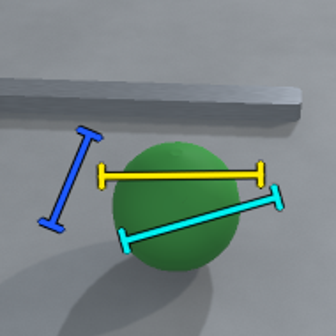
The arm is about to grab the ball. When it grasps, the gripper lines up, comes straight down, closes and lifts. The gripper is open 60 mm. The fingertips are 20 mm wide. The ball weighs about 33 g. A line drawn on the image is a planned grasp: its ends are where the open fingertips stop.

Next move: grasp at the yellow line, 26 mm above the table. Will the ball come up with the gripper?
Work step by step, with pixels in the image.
Open fingertips: (101, 176) and (260, 174)
Way in: clear.
The fingers overlap it by 20 mm from their tips.
Width at the pads: 42 mm
Once gripped, the pads press on it about 20° from head-on.
Weight: about 33 g
Center of mass: (176, 207), 15 mm horizontally from the middle of where it's gripped
The pads can hold that.
Answer: Yes
